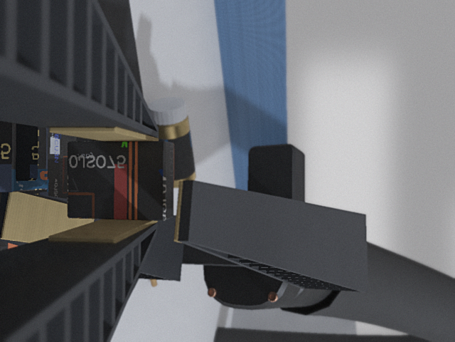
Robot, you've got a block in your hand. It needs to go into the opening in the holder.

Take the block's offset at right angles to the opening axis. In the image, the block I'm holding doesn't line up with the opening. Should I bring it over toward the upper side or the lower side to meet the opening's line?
upper

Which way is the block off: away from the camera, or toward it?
away
